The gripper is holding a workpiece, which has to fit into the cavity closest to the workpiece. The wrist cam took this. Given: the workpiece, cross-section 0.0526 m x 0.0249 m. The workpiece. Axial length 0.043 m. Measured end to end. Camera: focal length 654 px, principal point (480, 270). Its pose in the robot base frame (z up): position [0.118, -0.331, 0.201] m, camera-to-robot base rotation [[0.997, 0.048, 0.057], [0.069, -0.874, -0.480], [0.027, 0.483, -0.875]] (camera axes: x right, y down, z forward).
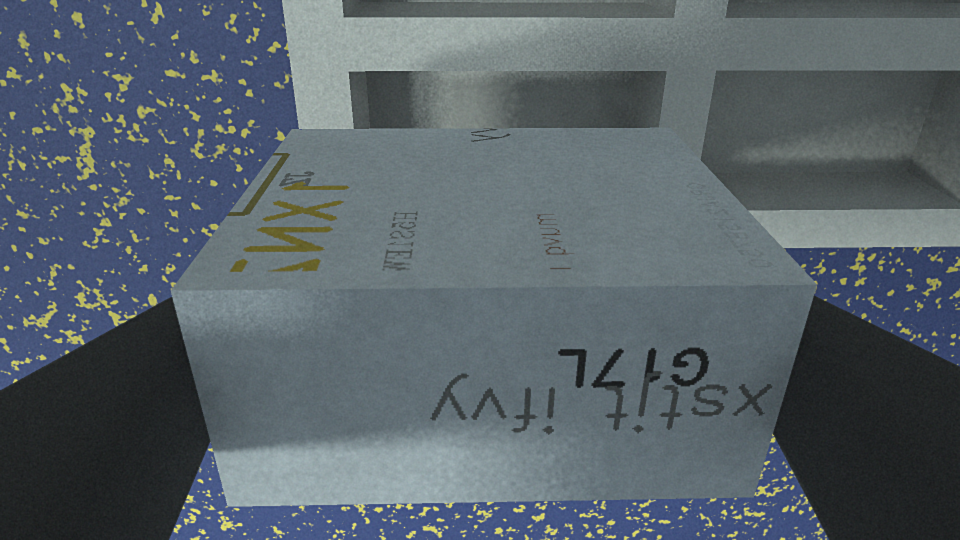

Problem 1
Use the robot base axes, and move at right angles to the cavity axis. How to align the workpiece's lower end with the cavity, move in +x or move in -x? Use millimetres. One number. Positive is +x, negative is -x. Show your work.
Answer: Move right ≈ 5.4 mm, along [0.98, 0.20, 0.00]
Move away from the camera ≈ -1.7 mm, along [0.20, -0.98, 0.00]
x: 5.4 × 0.98 + -1.7 × 0.2 = 5.0 mm
=> 5.0
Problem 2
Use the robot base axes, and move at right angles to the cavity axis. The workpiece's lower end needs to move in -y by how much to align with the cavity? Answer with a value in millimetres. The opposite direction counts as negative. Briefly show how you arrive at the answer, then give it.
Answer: Move right ≈ 5.4 mm, along [0.98, 0.20, 0.00]
Move away from the camera ≈ -1.7 mm, along [0.20, -0.98, 0.00]
y: 5.4 × 0.2 + -1.7 × -0.98 = 2.7 mm
=> -2.7
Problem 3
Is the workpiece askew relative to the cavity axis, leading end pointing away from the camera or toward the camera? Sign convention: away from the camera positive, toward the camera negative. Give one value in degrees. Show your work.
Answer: If it were straight, the workpiece would be seen about 24° from end-on
It's seen about 24° from end-on
Its tail end leans 24 - 24 = 0°
=> 0
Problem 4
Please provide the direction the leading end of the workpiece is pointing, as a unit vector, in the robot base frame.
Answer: [0.00, 0.01, -1.00]
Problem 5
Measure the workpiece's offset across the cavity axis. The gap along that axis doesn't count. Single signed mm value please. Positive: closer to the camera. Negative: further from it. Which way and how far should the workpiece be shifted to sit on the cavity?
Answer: 1.7
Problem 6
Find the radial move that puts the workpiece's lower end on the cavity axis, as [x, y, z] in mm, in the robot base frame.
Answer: [4.9, 2.8, 0.0]
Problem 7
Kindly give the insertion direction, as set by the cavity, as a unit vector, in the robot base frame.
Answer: [0.00, 0.00, -1.00]
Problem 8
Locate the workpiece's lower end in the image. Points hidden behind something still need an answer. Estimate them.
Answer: (481, 210)
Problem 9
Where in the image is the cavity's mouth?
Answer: (506, 145)
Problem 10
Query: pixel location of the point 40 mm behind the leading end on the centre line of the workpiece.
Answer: (493, 382)
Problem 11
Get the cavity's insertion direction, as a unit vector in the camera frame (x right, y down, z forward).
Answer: [-0.03, -0.48, 0.88]
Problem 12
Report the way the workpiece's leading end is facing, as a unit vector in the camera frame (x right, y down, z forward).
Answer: [-0.03, -0.49, 0.87]
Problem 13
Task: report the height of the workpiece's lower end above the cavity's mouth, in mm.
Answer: 22.9 mm
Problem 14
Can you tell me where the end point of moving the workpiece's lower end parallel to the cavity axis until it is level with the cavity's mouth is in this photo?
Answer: (478, 158)
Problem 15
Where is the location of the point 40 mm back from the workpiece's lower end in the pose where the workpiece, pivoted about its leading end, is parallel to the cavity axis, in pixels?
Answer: (494, 380)
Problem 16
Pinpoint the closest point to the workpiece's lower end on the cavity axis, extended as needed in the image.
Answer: (516, 194)
